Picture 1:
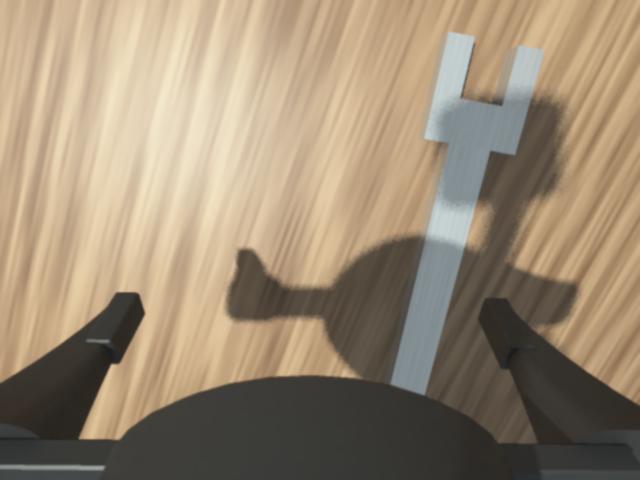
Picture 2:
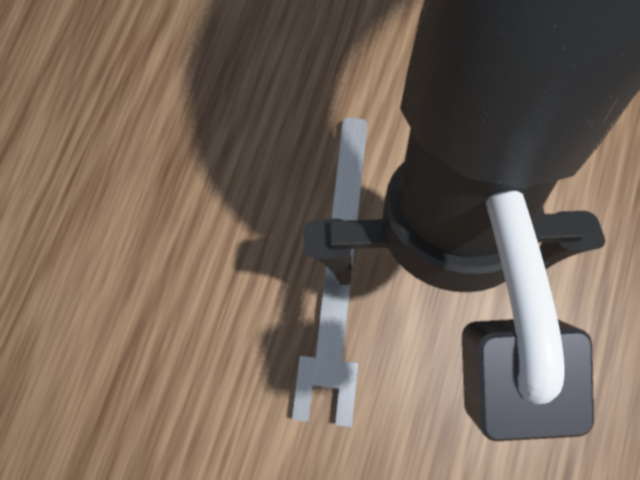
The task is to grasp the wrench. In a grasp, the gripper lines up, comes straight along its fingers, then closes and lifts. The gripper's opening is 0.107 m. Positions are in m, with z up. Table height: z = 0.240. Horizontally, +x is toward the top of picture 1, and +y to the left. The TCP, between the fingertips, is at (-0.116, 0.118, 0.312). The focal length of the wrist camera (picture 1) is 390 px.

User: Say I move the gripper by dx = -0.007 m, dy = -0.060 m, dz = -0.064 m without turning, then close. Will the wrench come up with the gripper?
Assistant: Yes

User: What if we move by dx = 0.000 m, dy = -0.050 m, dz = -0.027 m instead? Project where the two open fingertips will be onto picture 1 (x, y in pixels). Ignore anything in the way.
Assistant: (305, 274) and (580, 278)
